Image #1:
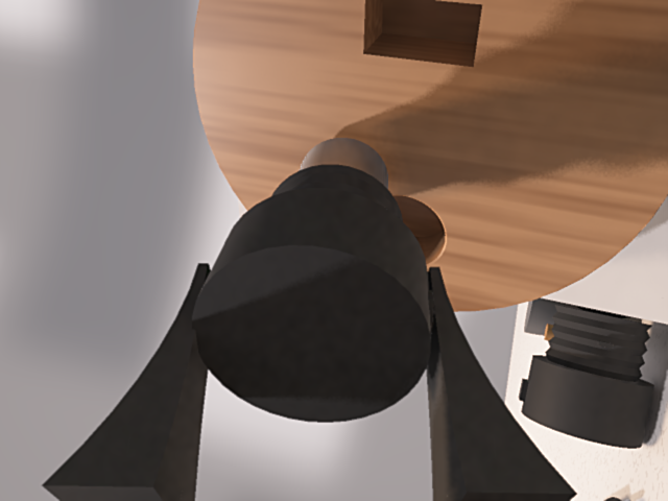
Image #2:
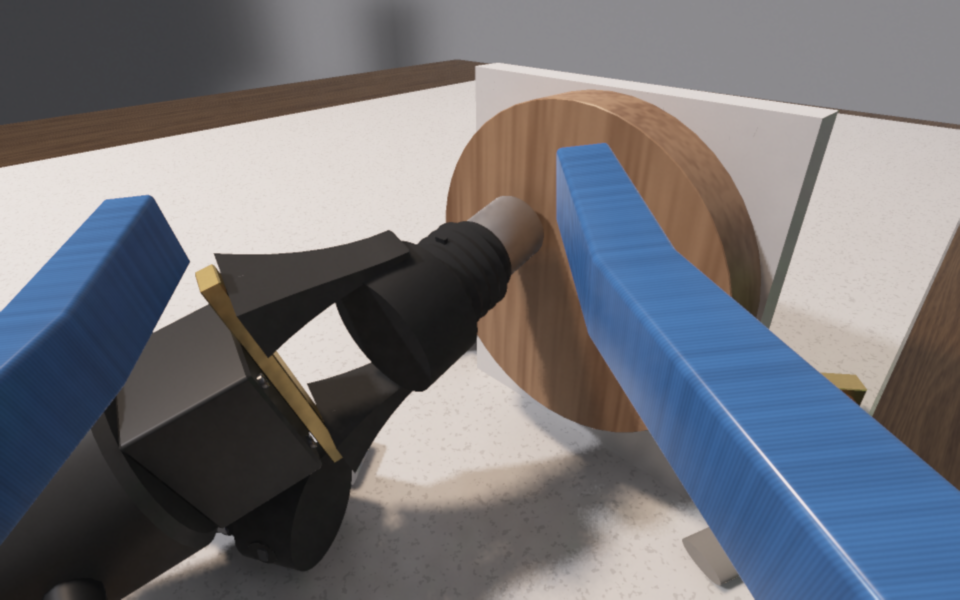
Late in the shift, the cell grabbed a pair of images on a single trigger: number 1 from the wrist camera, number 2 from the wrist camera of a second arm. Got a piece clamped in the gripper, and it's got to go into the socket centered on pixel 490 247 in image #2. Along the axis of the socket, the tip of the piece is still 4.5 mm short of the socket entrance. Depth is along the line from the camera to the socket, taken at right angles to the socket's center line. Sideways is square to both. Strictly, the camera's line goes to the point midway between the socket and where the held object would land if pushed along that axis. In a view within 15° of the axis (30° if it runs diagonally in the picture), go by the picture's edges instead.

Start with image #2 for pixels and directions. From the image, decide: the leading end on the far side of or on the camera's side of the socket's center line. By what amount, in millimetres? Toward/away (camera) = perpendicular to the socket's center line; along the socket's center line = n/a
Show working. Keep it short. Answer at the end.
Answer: Image #2: leading end at (517, 224), socket at (490, 247)
Image #1: leading end at (343, 178), socket at (401, 234)
Let g be the gap along the axis, d the offset away from image #2's camera, and s the offset downward in image #2
s ≈ -4.7 mm
In image #2 it looks -14.3 mm out along the axis: 0.76 g + 0.65 d + 0.01 s = -14.3
In image #1 it looks -23.4 mm across the axis (right is positive): 0.75 d + 0.67 s = -23.4
Solving: g = 4.3 mm, d = -27.0 mm
Final answer: camera's side, 27.0 mm
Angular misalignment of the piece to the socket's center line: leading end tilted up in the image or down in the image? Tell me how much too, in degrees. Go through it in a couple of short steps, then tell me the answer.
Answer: Leading end at (517, 224)
50 mm back along its center line: (436, 291)
If it were straight, that would be at (425, 262)
The difference has a component of 31.0 px down in the image
At about 2.74 px/mm, that's 31.0 / 2.74 = 11.3 mm
Its back end leans asin(11.3 / 50) = 13° that way, so its leading end points up in the image
Final answer: up, 13°
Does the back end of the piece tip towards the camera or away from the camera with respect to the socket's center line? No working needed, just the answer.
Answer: away
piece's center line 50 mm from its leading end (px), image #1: (325, 266)
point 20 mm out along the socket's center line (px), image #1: (386, 269)
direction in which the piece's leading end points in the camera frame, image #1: [0.10, -0.53, 0.84]
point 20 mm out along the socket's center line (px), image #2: (458, 261)
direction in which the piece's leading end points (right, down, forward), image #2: [0.63, -0.57, 0.53]
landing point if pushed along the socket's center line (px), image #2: (524, 221)
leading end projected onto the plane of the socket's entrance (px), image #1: (348, 171)
